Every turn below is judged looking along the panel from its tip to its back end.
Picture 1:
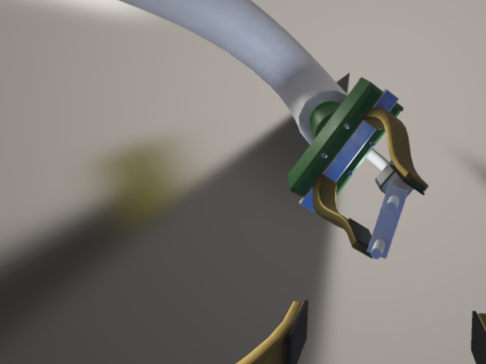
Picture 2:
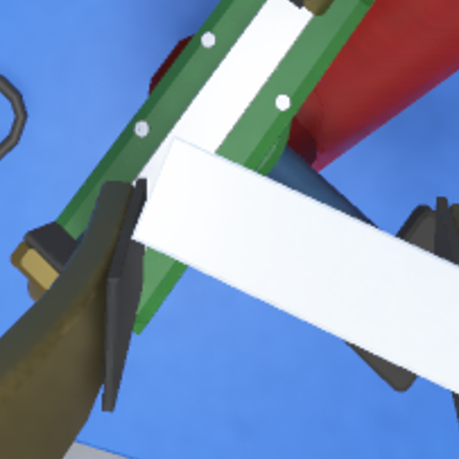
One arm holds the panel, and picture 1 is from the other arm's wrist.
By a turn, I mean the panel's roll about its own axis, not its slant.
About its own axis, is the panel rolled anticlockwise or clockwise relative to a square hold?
Anticlockwise
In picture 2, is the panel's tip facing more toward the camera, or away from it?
Away
